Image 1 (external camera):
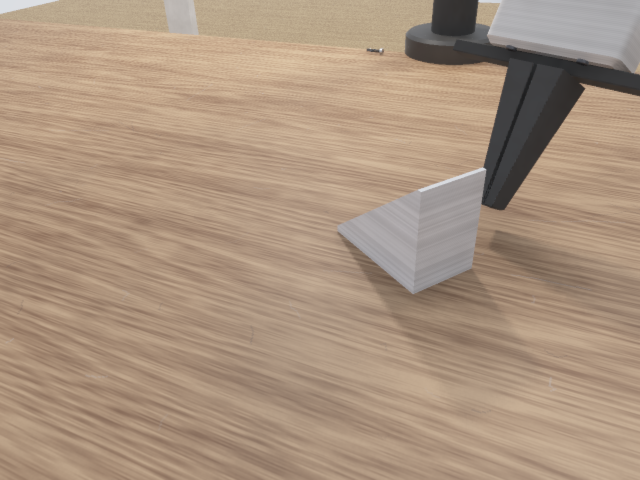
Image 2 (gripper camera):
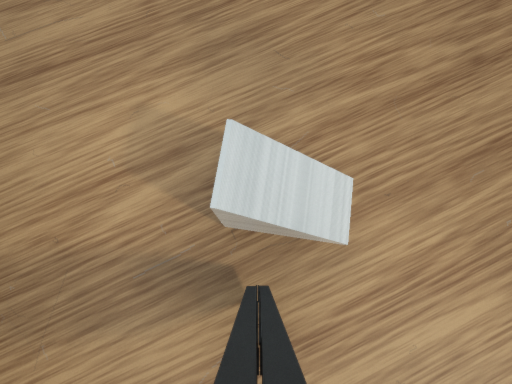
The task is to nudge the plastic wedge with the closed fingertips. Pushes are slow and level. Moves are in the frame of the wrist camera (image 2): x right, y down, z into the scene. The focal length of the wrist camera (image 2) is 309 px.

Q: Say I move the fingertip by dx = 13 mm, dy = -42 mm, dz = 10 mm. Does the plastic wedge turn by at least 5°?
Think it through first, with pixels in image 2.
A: The push goes from (257, 298) to (286, 199).
In image 2, it goes mostly up.
The center of mass is at (273, 192).
The push's line passes right of the center of mass.
Pushing up, right of the center of mass, turns it counterclockwise.
Answer: Yes.

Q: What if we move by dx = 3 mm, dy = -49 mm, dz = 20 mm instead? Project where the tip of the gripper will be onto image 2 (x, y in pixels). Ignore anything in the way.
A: (263, 185)
